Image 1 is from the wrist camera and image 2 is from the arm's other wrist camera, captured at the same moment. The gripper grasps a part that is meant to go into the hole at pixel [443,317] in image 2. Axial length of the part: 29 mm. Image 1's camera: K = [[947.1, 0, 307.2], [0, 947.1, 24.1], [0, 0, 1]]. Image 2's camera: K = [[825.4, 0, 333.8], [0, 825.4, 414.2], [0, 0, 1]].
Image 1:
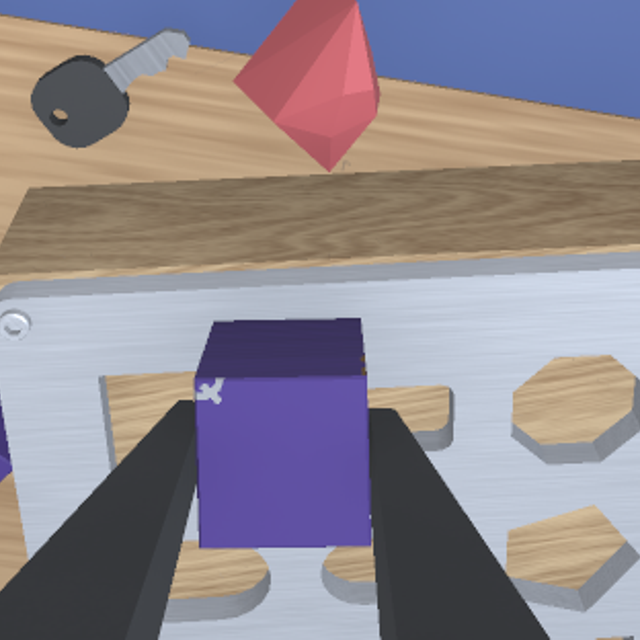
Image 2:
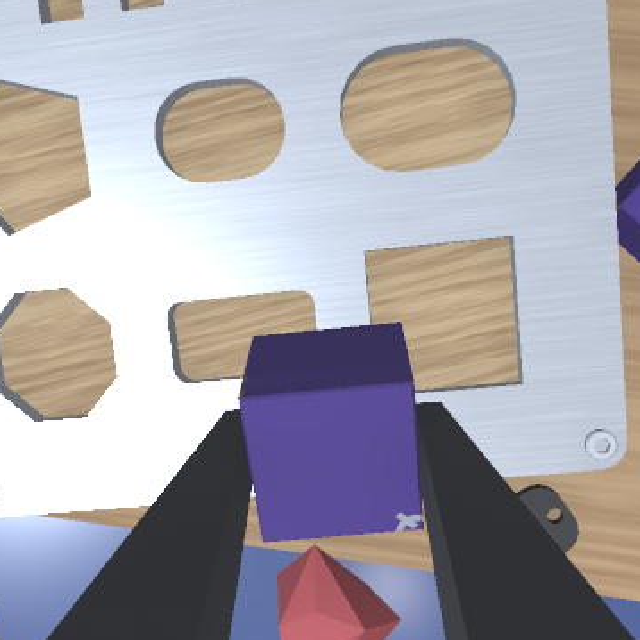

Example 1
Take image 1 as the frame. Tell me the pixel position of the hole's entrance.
(178, 431)

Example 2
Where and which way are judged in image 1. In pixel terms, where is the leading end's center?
(289, 391)

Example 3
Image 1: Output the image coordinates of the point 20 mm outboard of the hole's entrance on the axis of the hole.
(168, 510)

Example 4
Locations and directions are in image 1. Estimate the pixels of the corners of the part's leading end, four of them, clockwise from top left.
(216, 322), (358, 319), (362, 459), (220, 462)

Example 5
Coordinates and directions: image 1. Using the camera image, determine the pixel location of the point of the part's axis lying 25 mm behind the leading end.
(283, 452)

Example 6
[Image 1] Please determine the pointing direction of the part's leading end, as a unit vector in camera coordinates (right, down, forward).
[0.02, -0.03, 1.00]

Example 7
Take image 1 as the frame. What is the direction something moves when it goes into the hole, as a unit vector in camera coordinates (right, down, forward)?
[-0.03, -0.33, 0.94]

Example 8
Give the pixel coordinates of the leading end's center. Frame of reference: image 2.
(334, 395)

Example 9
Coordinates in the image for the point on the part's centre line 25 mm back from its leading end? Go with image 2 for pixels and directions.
(334, 455)

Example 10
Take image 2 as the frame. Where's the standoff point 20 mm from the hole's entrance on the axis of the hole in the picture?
(450, 322)

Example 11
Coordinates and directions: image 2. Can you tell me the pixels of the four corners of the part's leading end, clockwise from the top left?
(255, 337), (399, 323), (408, 449), (275, 461)

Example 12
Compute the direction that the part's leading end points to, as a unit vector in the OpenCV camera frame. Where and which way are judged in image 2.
[0.00, -0.44, 0.90]

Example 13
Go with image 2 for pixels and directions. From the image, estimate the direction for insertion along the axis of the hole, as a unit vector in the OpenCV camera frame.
[0.08, -0.16, 0.99]

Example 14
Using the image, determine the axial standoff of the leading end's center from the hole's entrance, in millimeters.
5.1 mm

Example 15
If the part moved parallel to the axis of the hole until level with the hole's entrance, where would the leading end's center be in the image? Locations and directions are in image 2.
(336, 392)

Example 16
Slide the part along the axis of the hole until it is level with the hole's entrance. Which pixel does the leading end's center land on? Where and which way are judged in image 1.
(288, 373)

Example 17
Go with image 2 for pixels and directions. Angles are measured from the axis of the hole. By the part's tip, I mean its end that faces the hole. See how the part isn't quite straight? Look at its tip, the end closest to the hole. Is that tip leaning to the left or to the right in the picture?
Left

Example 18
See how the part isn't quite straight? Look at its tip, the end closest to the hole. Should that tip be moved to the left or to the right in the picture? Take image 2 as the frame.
Right

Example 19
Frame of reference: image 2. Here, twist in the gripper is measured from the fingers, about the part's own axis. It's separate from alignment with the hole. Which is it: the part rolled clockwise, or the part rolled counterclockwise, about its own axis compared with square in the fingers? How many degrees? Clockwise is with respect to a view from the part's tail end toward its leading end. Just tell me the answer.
Counterclockwise, 3°

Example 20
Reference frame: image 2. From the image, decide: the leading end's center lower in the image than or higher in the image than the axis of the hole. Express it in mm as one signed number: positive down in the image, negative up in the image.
15.4

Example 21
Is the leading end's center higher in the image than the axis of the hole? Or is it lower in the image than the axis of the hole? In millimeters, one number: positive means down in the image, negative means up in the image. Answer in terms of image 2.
15.4

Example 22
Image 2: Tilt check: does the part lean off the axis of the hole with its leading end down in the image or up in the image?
Up

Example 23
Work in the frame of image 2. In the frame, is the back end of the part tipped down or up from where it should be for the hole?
down

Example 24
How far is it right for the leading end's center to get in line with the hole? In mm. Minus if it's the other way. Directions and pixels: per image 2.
22.0

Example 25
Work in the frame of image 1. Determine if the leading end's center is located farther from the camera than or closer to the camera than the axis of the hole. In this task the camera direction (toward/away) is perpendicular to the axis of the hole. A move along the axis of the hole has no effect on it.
Closer

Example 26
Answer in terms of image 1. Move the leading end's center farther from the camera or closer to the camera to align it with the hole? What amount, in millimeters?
Farther, 15.6 mm

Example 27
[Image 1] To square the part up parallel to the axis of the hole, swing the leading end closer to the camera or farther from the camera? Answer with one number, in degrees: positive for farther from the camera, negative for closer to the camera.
-17

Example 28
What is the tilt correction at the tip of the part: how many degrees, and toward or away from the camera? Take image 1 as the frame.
17° toward the camera
